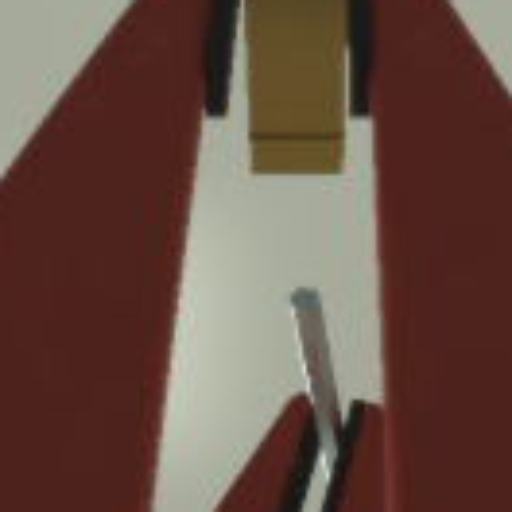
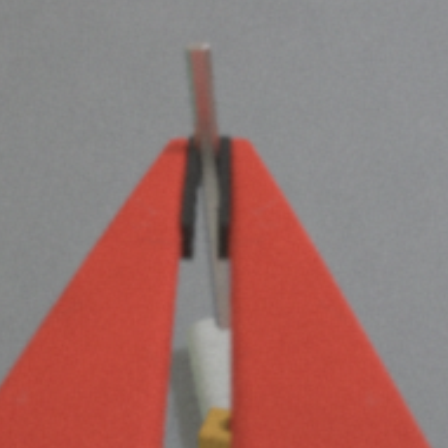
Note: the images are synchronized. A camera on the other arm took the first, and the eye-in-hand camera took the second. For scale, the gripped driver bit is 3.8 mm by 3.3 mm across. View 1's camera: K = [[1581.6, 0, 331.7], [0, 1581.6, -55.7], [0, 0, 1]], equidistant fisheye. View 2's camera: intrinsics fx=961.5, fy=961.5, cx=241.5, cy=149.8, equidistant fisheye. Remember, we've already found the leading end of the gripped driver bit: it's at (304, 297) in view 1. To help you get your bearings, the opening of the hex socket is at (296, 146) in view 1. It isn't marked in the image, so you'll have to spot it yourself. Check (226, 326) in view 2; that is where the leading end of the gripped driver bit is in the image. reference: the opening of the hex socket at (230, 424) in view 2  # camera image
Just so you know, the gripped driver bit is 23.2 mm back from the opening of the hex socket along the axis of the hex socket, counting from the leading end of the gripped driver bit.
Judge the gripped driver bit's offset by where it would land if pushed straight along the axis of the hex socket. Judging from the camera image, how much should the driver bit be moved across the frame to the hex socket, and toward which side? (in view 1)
0.7 mm toward the left
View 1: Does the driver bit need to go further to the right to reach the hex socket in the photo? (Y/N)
N
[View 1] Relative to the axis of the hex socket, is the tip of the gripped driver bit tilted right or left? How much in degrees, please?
Left, 7°
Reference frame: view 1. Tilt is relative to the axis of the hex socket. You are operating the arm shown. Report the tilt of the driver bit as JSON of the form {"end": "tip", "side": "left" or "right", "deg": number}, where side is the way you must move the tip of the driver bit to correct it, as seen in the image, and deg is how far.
{"end": "tip", "side": "right", "deg": 7}
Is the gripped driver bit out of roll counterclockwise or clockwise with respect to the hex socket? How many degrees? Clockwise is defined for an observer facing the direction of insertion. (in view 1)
Hard to tell from this view: probably between 10° counterclockwise and 47° counterclockwise. I'd look again from closer, or from another side.
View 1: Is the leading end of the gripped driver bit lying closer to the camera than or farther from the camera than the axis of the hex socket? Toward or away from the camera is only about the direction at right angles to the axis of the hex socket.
Closer
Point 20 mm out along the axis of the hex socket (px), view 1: (298, 266)
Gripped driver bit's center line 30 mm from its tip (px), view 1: (332, 439)
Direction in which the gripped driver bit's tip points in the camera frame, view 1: [-0.11, -0.78, -0.61]
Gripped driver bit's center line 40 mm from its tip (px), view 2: (202, 101)
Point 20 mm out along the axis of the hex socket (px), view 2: (233, 335)
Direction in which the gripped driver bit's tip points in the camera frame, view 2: [0.08, 0.93, 0.36]
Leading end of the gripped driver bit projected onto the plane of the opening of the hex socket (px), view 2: (223, 430)
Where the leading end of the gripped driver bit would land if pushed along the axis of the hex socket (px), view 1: (303, 160)
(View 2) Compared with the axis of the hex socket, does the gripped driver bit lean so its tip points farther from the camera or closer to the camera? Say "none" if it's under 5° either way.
none
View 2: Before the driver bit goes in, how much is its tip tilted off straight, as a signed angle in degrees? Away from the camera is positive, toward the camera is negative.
-2°
